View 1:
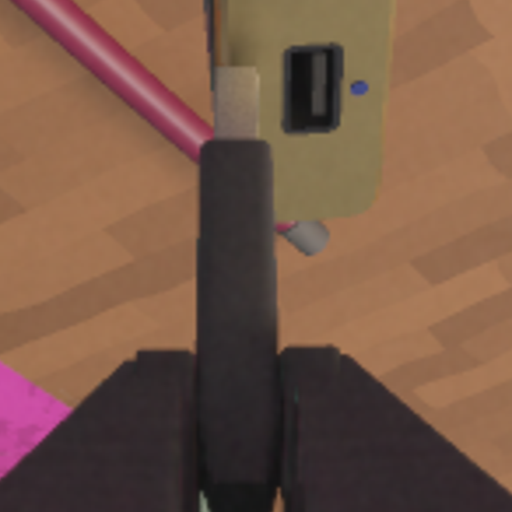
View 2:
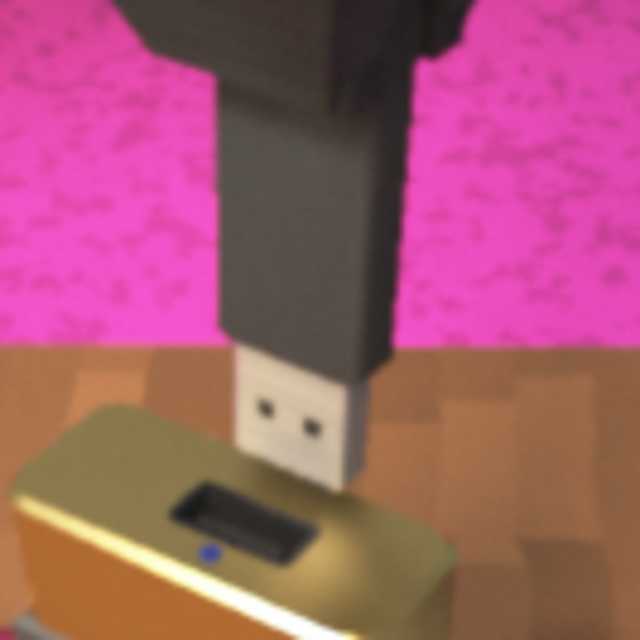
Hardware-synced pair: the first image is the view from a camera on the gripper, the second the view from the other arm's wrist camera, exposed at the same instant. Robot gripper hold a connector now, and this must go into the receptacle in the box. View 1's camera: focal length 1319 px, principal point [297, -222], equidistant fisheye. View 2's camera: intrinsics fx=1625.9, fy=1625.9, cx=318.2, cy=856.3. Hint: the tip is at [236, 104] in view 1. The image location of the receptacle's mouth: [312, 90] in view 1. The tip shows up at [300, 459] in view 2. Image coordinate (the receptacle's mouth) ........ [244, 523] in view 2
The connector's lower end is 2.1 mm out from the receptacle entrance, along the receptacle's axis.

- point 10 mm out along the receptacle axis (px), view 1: [323, 157]
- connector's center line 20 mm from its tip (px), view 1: [237, 247]
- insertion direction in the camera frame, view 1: [-0.11, -0.53, 0.84]
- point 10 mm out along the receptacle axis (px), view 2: [237, 435]
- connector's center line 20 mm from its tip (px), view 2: [307, 263]
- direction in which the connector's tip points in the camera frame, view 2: [-0.04, 0.66, 0.75]
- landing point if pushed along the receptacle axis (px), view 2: [301, 476]
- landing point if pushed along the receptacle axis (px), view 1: [234, 91]
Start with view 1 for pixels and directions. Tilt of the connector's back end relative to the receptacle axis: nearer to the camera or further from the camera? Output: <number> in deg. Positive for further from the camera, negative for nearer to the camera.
-2
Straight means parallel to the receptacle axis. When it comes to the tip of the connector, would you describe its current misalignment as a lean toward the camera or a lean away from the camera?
Away
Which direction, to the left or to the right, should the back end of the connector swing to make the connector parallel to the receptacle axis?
right
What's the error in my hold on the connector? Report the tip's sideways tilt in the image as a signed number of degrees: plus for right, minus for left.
4°
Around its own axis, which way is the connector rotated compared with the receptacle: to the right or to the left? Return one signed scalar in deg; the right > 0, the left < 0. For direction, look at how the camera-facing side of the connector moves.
0
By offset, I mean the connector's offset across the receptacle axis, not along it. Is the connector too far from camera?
No
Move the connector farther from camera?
Yes
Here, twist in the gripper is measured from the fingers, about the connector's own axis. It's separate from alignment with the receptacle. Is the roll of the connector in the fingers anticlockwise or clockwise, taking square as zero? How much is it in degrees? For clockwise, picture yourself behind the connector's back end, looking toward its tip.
0°
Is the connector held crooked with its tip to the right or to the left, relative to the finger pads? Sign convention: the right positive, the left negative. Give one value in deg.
1
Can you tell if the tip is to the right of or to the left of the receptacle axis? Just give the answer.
left
